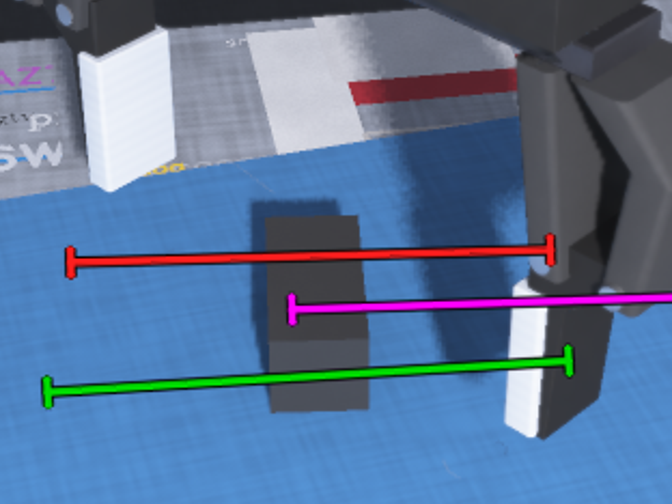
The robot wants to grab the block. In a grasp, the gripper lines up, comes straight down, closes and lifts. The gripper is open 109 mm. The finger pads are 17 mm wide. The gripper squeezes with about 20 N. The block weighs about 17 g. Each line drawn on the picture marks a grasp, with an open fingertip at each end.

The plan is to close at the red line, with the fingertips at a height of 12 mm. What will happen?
It's held firmly, and lifts cleanly.
